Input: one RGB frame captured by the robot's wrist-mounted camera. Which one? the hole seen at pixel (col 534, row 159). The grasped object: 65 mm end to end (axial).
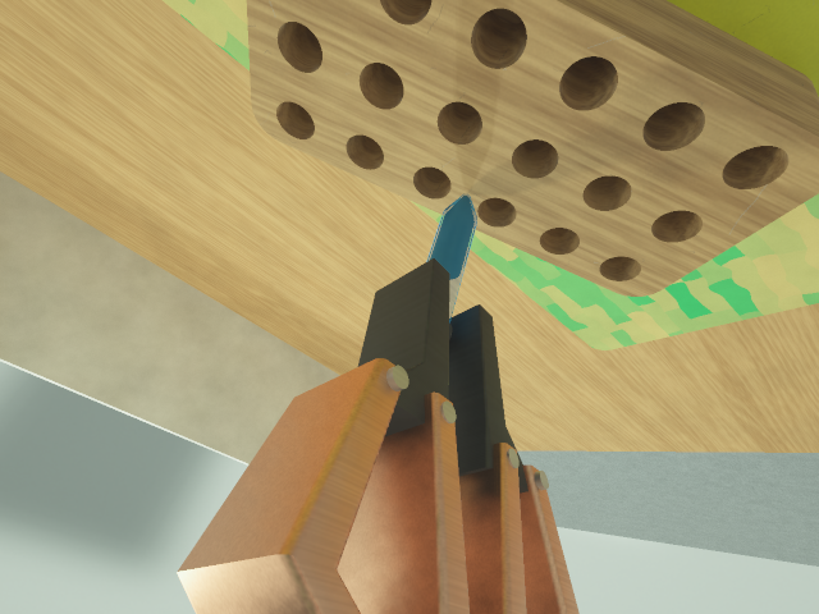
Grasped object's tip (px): (466, 196)
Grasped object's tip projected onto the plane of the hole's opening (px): (467, 193)
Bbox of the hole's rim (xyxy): [511, 139, 558, 178]
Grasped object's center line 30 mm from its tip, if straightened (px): (447, 255)
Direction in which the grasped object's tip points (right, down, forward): [0.27, -0.81, 0.52]
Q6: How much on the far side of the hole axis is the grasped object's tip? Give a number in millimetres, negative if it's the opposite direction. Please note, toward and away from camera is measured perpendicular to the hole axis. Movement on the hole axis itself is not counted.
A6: +20
